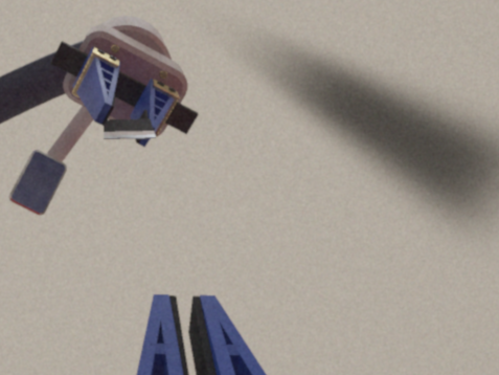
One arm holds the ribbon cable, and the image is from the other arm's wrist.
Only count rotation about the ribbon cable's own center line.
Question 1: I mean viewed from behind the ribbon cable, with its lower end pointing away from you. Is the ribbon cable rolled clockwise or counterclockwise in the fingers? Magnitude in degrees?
28.6° clockwise
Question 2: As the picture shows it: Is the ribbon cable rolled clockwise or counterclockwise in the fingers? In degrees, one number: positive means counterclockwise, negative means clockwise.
+28.6
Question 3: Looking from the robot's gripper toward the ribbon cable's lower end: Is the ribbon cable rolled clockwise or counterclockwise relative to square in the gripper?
Clockwise
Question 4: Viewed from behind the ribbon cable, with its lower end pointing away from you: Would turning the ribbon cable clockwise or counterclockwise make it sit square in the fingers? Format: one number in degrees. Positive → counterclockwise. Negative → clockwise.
+28.6
